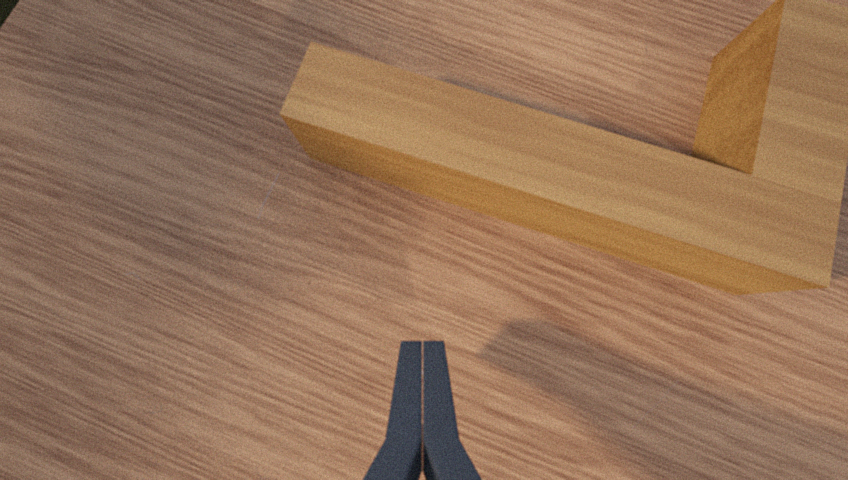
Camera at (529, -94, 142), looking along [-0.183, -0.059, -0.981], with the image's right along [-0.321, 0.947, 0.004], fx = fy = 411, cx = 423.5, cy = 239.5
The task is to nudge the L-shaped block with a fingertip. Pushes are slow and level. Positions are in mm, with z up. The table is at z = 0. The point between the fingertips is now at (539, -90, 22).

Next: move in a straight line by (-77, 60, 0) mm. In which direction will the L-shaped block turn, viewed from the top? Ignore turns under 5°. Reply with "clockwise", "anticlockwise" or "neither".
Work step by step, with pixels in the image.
The push goes from (422, 357) to (688, 177).
In the image, it goes mostly right.
The center of mass is at (605, 159). Projected to the push's height, it's at (612, 153).
The push's line passes below the center of mass.
Pushing right, below the center of mass, turns it counterclockwise.
Answer: anticlockwise
